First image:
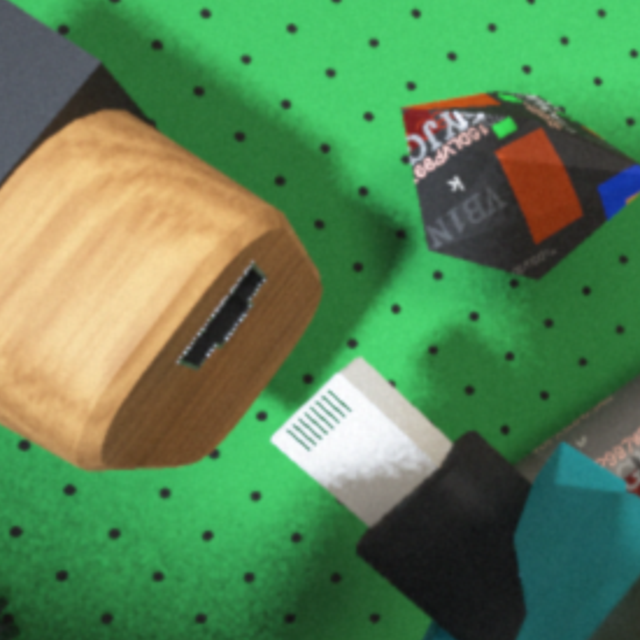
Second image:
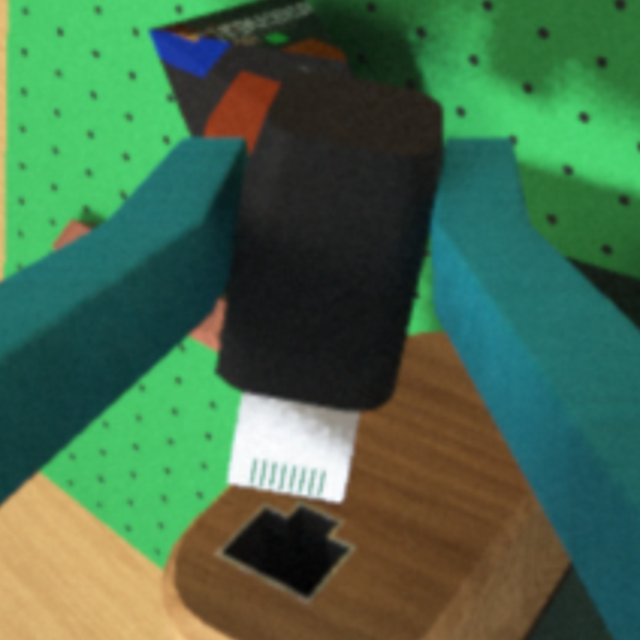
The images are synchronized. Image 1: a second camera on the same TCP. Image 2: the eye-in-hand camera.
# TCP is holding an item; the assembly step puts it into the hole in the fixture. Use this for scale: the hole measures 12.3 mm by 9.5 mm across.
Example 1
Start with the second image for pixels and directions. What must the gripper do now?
Swing the item's rear end 12 degrees to the left and 4 degrees away from the viewer, pivoting on its leading end. Turn it 28 degrees clockwise, as seen from its rear end. Shift the item 1.5 mm to the left and 1.6 mm away from the viewer. Then push it straight in.
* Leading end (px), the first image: (315, 396)
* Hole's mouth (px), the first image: (224, 317)
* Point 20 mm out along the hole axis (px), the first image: (384, 416)
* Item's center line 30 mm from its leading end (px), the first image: (505, 569)
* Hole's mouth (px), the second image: (285, 550)
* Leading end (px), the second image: (291, 469)
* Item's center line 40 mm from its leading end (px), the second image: (353, 139)
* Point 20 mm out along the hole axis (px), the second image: (269, 405)
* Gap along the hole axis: 12.6 mm
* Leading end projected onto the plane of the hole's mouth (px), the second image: (300, 559)
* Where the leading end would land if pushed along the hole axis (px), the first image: (212, 333)
